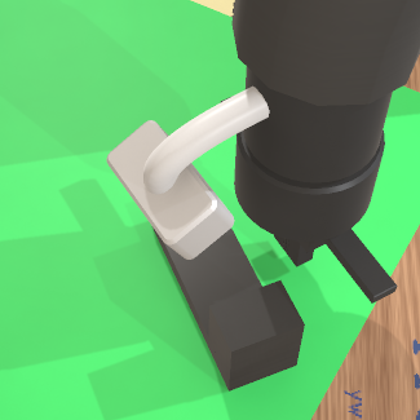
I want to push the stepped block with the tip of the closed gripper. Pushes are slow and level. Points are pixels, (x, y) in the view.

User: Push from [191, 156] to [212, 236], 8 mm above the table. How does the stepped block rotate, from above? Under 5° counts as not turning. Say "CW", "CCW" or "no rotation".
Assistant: no rotation
